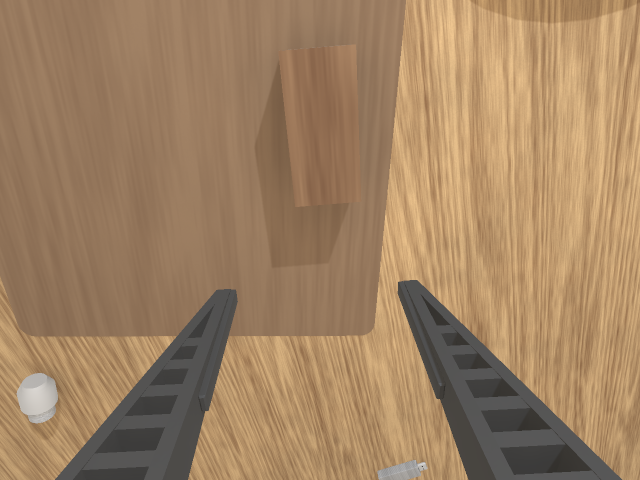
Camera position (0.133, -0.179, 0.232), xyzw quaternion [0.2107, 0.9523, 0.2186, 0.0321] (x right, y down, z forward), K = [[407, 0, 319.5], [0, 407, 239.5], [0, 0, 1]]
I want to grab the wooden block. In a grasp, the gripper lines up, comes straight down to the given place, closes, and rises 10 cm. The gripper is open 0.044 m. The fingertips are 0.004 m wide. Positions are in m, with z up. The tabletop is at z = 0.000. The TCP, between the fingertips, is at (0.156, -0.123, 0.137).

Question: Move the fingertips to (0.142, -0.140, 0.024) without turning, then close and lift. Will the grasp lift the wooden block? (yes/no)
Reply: yes
